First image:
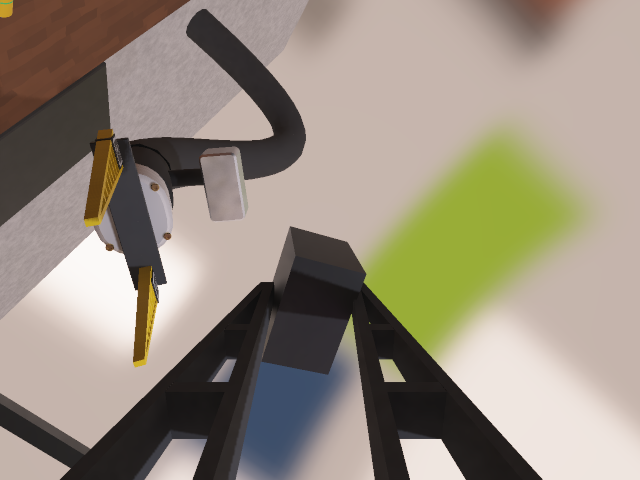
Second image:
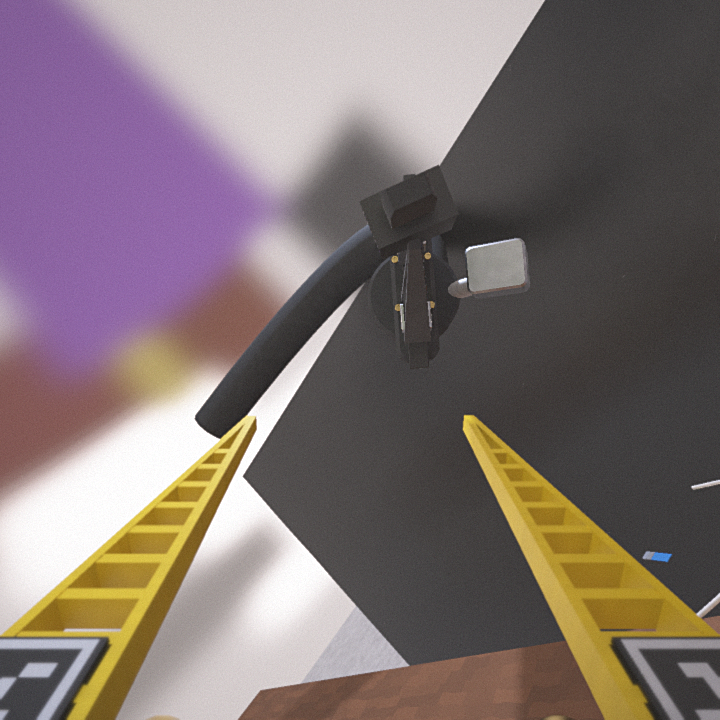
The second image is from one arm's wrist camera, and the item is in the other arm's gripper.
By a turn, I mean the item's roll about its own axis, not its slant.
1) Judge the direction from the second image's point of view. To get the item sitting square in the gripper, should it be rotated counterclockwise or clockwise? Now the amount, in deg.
18° clockwise
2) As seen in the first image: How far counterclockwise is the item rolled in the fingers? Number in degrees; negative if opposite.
-18
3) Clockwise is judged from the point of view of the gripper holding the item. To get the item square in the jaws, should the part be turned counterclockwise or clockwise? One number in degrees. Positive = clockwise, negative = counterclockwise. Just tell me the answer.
-18
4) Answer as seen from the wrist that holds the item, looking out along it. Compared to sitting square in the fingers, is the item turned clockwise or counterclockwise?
clockwise
